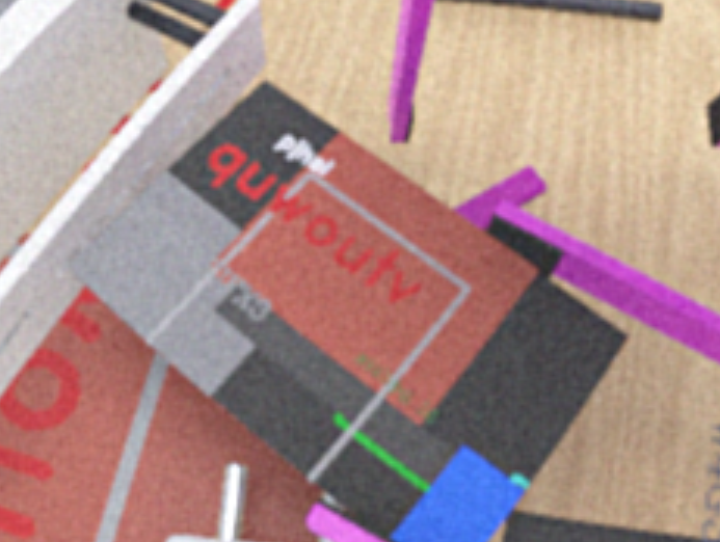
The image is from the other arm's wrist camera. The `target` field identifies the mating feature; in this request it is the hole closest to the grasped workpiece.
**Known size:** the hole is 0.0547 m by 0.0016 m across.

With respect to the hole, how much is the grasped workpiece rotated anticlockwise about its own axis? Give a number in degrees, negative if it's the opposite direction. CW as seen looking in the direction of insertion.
0
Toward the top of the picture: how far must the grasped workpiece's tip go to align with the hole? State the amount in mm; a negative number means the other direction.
-2.0
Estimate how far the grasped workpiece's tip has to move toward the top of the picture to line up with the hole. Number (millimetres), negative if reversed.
-2.0
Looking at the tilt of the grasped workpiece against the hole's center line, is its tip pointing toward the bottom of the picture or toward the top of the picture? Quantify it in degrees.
Up, 8 deg
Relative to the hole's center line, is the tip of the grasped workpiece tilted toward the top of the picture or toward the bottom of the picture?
Up
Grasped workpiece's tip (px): (169, 167)
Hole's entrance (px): (146, 166)
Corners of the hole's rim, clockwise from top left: (226, 70), (227, 75), (60, 274), (58, 271)
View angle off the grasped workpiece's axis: 62 deg
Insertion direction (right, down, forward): [-0.85, -0.46, 0.25]
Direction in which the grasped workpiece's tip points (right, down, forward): [-0.78, -0.57, 0.28]
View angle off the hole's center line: 62 deg
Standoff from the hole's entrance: 4.6 mm
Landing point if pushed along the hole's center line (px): (150, 156)
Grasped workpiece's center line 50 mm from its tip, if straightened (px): (400, 297)
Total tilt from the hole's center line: 8 deg
